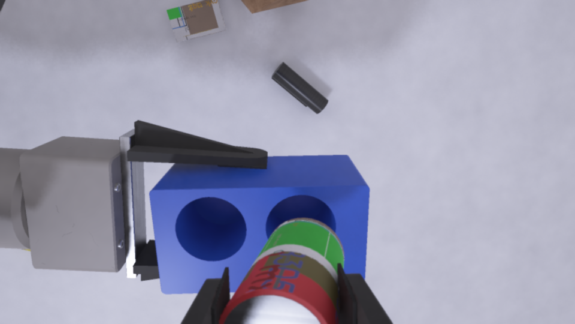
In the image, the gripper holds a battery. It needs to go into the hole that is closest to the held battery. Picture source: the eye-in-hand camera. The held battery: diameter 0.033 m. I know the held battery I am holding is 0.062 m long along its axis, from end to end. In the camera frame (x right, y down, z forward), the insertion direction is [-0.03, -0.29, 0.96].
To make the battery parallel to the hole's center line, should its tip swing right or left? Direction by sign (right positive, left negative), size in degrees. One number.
-11

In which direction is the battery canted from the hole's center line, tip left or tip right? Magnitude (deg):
Right, 11 deg

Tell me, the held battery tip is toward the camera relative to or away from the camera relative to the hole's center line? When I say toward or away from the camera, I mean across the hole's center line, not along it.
Toward

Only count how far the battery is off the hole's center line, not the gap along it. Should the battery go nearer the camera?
No

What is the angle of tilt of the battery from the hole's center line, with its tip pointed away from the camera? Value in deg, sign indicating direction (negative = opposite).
9

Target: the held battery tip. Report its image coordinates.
(304, 255)

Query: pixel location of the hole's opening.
(300, 227)

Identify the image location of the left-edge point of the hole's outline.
(265, 232)

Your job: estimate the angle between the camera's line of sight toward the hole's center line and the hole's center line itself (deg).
27 deg

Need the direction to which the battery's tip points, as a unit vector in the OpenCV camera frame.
[0.18, -0.16, 0.97]

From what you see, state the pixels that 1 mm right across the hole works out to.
2.0

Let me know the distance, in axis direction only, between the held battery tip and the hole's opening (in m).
0.0310 m

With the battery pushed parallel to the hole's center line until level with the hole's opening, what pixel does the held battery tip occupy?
(300, 222)

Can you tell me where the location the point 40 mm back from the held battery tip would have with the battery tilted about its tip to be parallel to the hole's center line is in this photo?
(313, 320)
